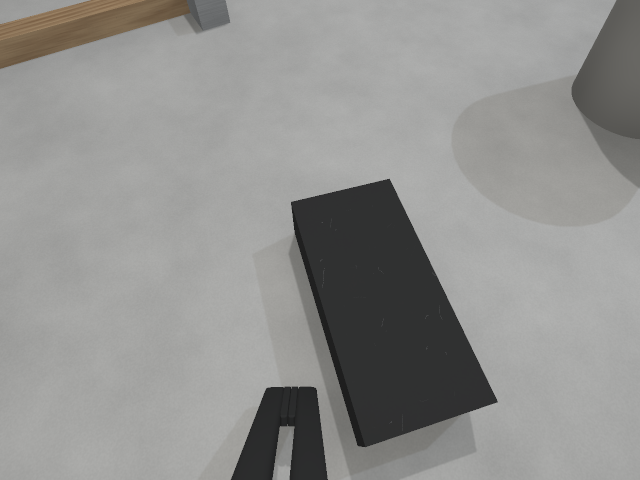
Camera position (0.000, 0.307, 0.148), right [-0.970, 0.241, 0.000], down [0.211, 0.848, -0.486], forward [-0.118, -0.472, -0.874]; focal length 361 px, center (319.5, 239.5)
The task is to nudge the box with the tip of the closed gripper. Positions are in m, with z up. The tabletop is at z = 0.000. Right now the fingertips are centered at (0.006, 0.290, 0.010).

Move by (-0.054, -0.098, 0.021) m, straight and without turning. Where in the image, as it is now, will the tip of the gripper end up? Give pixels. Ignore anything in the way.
(361, 126)

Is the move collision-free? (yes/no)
no
